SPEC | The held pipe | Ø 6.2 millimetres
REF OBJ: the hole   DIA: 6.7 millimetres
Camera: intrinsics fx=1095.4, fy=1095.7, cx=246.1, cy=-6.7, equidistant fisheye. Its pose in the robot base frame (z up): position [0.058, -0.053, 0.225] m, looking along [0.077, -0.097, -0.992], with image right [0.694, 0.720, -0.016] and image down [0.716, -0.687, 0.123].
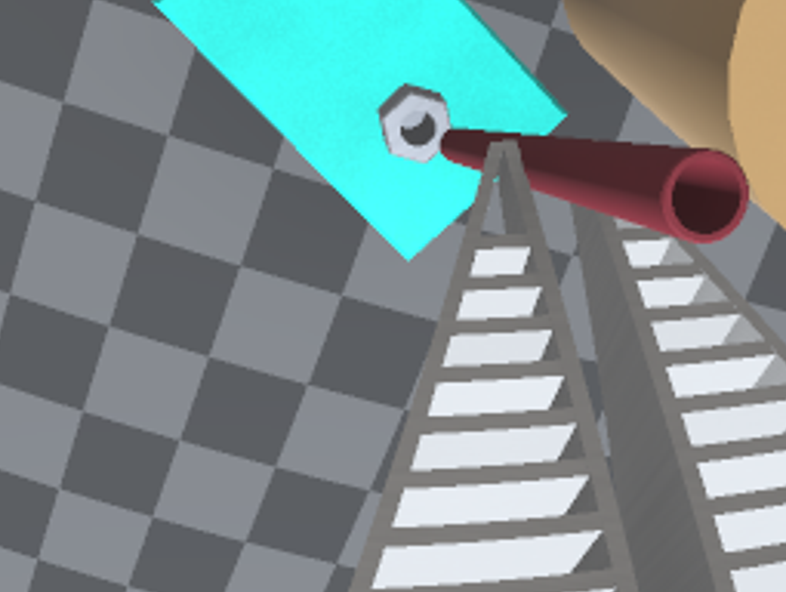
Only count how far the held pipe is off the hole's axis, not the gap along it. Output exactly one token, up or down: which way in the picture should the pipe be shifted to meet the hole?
up

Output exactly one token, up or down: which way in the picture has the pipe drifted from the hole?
down

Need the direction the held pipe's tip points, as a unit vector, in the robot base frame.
[0.20, -0.13, -0.97]

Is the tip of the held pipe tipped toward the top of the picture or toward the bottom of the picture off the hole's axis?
Down

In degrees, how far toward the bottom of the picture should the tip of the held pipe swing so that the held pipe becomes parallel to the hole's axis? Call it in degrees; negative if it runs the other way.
-13

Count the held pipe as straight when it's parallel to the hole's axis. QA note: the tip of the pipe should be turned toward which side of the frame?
Left

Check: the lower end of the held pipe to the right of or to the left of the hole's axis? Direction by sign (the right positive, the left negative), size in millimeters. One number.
6.4

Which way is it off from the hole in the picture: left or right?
Right

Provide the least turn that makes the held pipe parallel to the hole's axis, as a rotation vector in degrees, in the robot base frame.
[7, 11, 0]

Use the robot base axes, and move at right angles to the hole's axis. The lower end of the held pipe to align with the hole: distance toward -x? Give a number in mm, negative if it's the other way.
5.9

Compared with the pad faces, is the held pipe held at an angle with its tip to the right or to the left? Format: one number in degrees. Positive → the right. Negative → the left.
3
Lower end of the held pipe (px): (456, 145)
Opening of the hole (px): (418, 128)
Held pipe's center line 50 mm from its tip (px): (505, 155)
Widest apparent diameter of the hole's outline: 37 px
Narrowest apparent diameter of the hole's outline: 35 px
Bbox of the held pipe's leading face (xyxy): [439, 127, 473, 162]
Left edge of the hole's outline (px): (400, 128)
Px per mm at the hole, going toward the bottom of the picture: 5.4
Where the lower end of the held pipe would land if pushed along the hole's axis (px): (452, 139)
